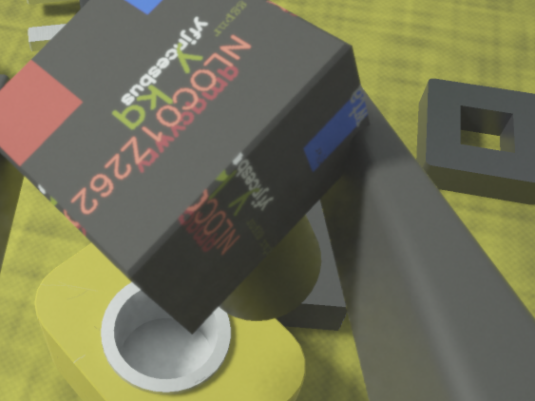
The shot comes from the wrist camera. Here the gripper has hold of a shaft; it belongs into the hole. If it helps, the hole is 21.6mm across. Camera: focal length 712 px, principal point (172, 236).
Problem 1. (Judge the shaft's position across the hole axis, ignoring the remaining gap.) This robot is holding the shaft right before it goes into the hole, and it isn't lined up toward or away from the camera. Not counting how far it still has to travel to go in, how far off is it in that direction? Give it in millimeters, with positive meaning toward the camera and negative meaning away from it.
-2.9 mm
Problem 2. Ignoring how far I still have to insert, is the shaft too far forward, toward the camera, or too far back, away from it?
It's too far back.
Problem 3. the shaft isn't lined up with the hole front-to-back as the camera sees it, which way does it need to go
forward, toward the camera
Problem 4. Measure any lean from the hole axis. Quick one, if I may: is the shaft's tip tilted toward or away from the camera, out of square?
Away
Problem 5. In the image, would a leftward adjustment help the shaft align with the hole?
Yes
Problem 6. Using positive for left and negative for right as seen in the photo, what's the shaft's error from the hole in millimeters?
-17.2 mm
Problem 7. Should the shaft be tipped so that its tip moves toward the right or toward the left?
Its tip should move toward the left.
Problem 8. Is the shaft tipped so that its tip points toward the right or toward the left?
Its tip points toward the right.
